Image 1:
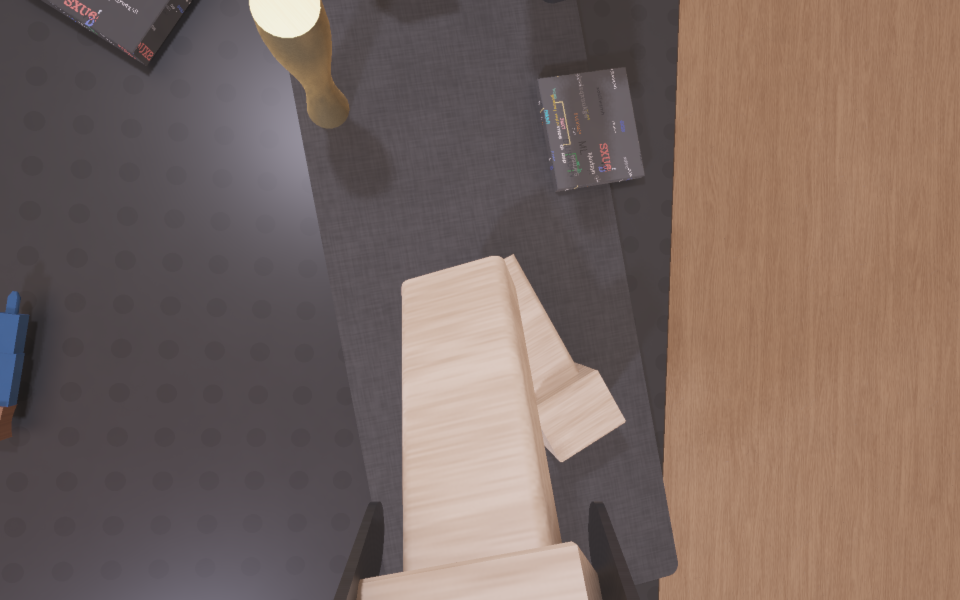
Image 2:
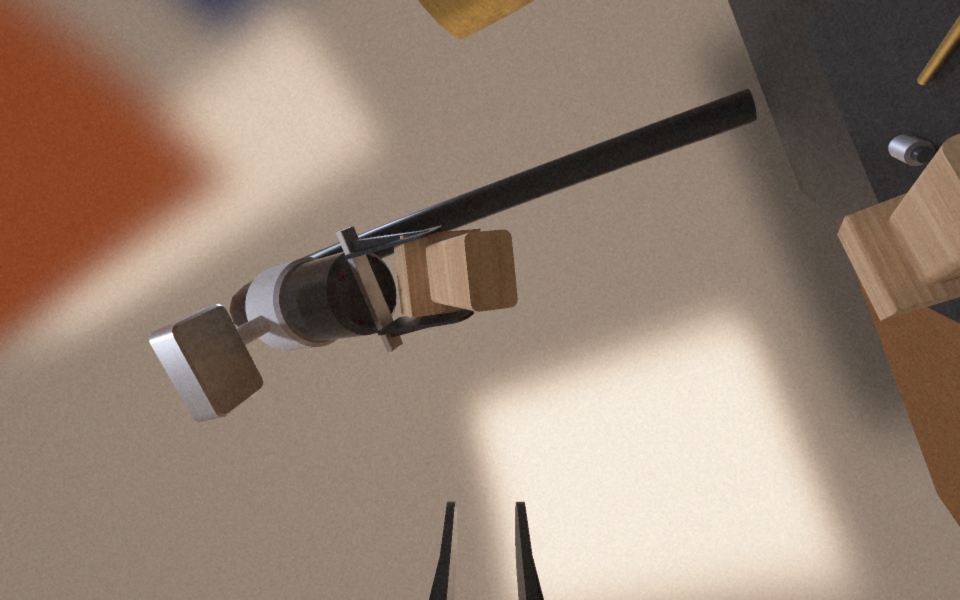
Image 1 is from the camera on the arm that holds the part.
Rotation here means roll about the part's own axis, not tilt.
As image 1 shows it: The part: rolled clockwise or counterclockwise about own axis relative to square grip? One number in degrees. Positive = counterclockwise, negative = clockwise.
17
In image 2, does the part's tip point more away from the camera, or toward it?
toward
